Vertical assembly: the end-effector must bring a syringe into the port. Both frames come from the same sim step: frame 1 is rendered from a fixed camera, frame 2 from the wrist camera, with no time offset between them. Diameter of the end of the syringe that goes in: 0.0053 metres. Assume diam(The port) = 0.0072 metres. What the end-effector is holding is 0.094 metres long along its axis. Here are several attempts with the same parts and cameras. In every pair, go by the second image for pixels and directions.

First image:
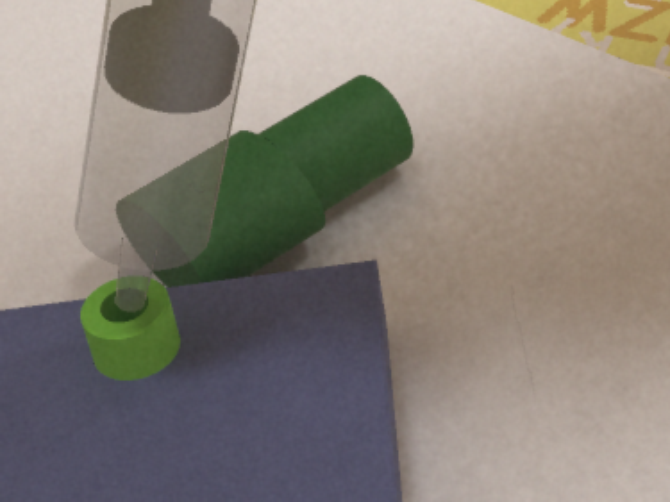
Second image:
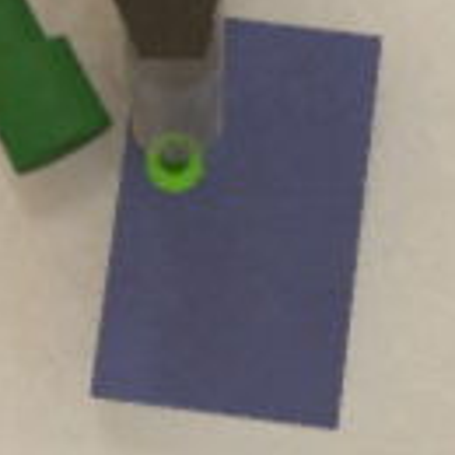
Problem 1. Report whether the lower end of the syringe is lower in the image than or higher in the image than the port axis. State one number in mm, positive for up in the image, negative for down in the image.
1
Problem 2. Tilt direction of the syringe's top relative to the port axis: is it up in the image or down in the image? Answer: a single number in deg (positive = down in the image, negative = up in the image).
-19
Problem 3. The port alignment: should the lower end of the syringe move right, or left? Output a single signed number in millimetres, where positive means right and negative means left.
-1
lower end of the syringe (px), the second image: [179, 153]
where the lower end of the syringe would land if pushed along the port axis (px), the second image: [179, 154]
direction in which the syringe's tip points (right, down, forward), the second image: [0.02, 0.43, 0.90]

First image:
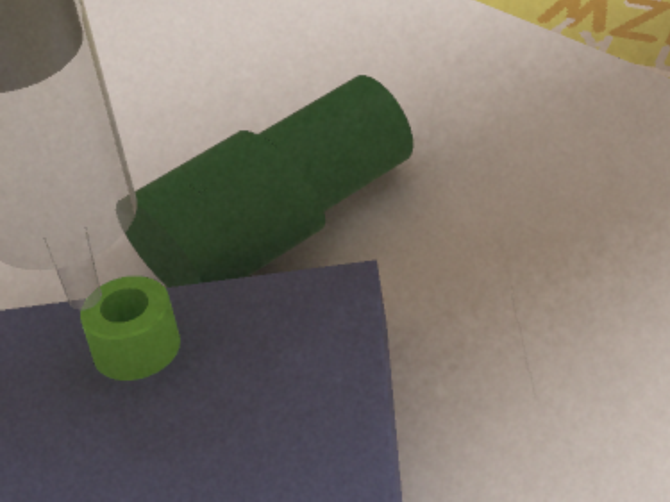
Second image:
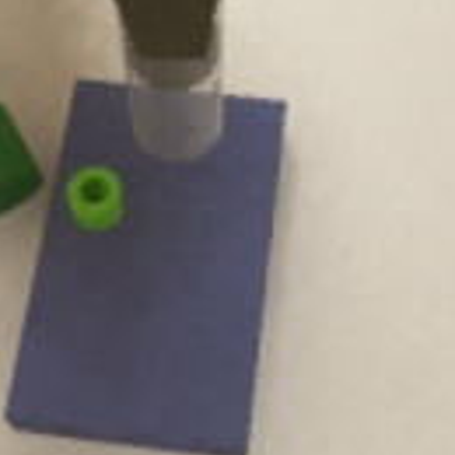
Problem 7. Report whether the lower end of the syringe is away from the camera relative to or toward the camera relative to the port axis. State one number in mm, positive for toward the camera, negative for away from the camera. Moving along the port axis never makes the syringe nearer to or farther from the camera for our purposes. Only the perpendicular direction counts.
5
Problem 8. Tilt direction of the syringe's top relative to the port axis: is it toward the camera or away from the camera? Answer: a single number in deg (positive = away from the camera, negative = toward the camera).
0
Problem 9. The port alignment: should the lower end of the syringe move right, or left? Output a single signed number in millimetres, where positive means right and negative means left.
-21
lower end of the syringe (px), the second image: [179, 153]
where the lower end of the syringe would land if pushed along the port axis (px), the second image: [181, 197]
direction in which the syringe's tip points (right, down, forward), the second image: [0.02, 0.43, 0.90]

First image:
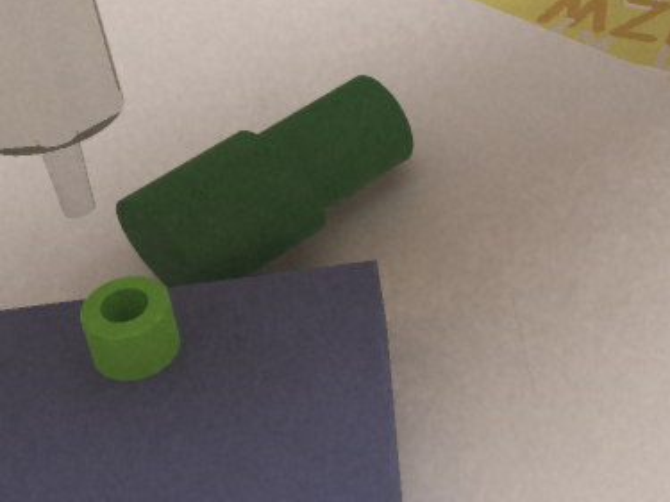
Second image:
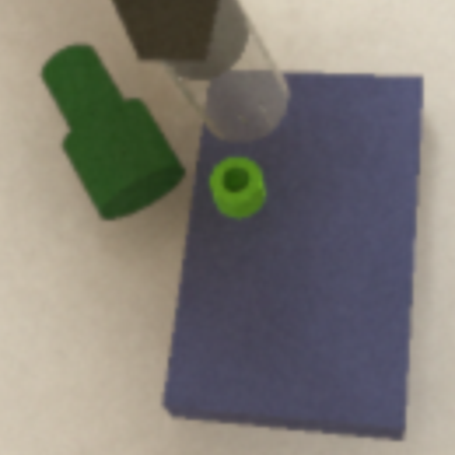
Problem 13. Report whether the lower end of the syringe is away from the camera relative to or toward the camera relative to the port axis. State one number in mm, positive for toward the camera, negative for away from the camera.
3
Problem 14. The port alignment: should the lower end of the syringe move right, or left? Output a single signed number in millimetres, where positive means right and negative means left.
-9
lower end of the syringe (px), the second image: [263, 129]
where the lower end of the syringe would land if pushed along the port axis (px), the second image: [273, 181]
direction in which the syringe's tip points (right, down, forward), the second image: [0.33, 0.35, 0.88]

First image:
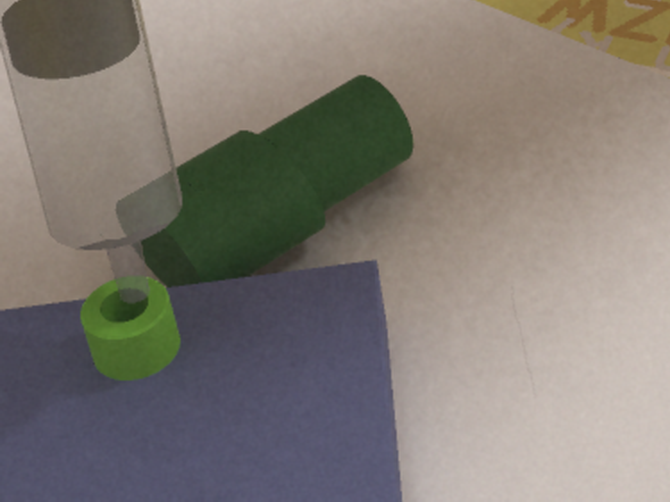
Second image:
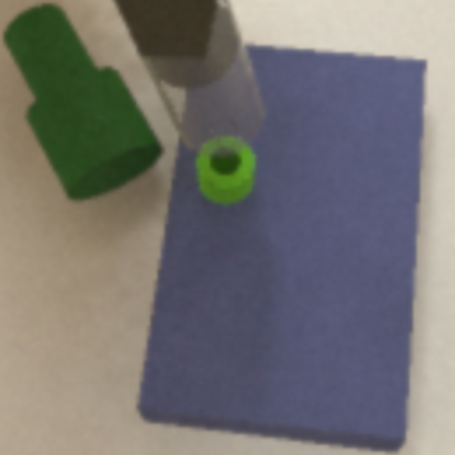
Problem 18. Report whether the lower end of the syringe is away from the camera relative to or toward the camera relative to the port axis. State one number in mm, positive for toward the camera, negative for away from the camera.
-2
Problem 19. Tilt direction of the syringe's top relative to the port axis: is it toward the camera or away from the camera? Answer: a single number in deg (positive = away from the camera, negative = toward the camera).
1
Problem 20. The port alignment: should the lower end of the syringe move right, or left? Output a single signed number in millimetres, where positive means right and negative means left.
-2
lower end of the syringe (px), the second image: [231, 146]
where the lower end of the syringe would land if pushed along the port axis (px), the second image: [232, 153]
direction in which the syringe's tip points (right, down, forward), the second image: [0.21, 0.40, 0.89]

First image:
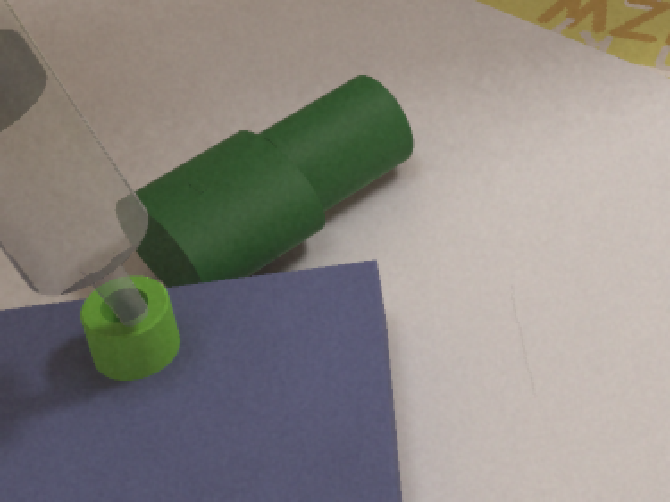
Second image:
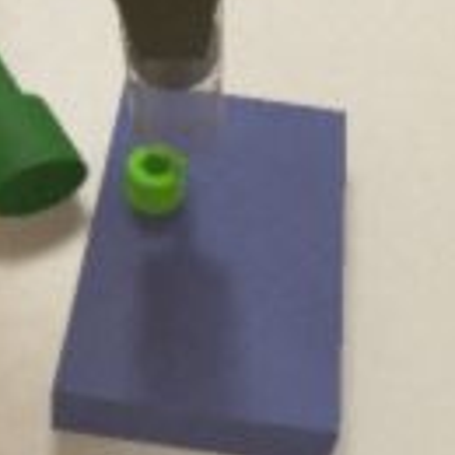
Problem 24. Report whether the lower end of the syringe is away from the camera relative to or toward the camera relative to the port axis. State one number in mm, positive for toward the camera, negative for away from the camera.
-2
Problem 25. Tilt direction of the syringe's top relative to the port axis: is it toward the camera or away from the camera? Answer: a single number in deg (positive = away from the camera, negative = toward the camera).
-16
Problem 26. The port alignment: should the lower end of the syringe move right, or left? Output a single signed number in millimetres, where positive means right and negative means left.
-5
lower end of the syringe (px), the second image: [179, 153]
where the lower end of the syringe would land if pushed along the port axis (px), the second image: [178, 160]
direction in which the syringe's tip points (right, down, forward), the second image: [0.02, 0.43, 0.90]

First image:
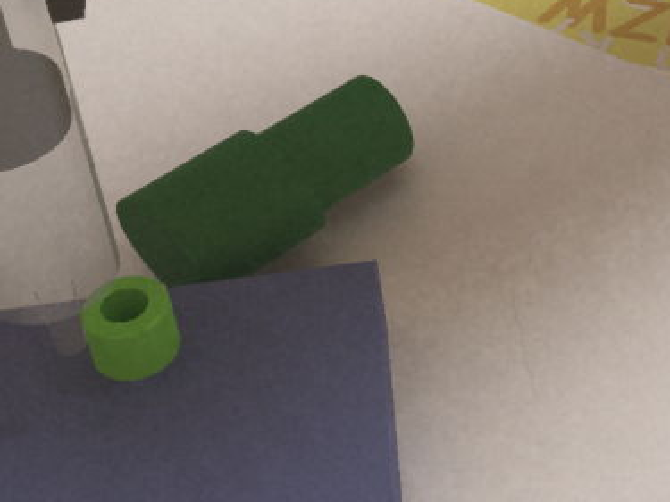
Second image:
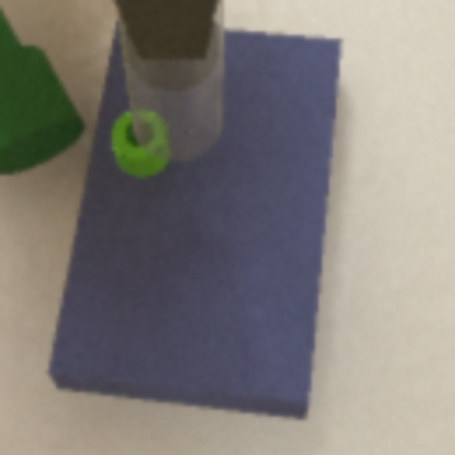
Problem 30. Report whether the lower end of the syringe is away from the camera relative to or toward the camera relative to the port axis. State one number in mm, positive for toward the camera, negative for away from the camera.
9
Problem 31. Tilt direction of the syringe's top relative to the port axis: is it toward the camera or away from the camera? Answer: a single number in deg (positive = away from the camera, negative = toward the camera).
0
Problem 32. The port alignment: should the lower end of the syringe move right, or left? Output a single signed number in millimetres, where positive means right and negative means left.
-8
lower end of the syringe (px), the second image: [179, 153]
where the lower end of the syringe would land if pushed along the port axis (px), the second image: [180, 161]
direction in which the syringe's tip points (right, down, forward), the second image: [0.02, 0.43, 0.90]
